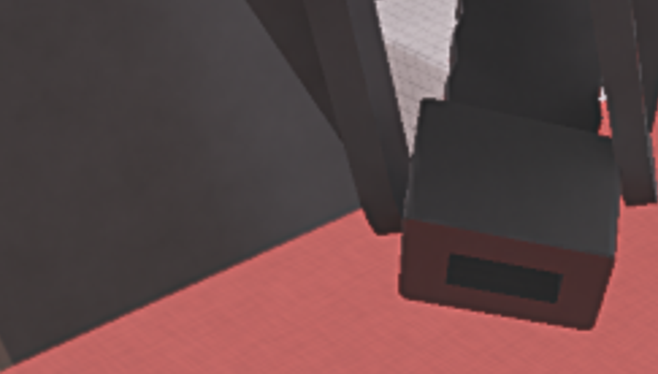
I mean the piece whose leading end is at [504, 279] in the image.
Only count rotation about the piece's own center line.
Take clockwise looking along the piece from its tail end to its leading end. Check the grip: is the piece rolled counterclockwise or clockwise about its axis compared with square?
Counterclockwise
